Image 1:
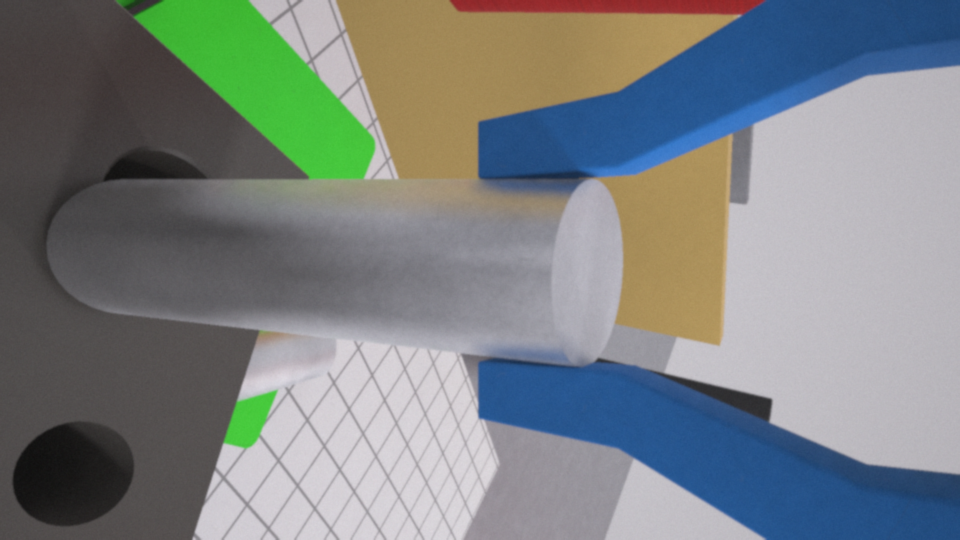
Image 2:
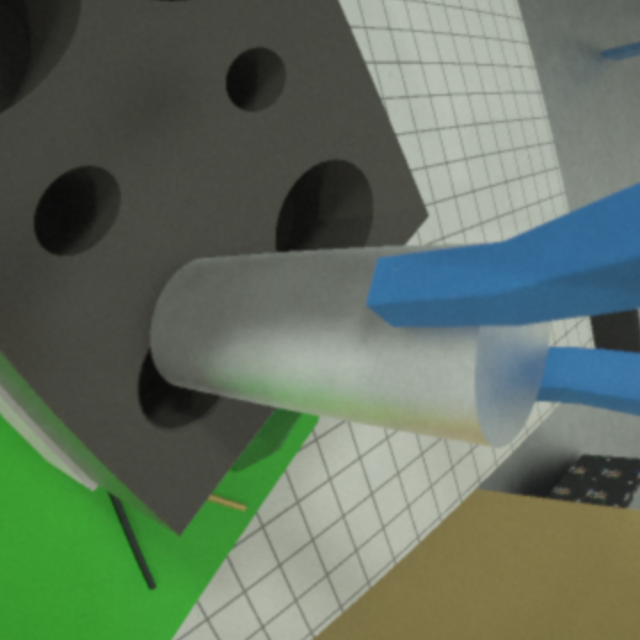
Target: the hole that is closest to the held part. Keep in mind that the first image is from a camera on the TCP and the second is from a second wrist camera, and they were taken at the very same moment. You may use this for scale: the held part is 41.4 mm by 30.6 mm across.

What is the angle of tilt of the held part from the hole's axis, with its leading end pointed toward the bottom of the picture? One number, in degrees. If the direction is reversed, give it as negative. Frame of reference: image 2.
1
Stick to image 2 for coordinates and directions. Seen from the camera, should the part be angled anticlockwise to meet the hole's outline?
No
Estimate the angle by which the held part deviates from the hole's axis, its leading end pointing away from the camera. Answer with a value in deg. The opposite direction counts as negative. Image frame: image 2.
0
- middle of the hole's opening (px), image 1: (176, 221)
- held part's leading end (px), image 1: (135, 247)
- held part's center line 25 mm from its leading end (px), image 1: (216, 251)
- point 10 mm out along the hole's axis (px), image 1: (206, 222)
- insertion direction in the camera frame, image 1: [-0.91, -0.04, 0.40]
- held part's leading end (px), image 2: (195, 321)
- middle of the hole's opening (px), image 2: (191, 369)
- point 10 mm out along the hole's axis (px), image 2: (209, 373)
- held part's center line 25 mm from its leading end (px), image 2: (244, 324)
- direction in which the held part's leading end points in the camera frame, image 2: [-0.82, -0.05, 0.56]
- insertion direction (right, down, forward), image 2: [-0.82, -0.08, 0.56]
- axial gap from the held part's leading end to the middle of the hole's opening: 2.3 mm
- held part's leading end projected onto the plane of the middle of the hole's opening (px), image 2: (191, 321)
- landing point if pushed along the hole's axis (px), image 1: (127, 246)
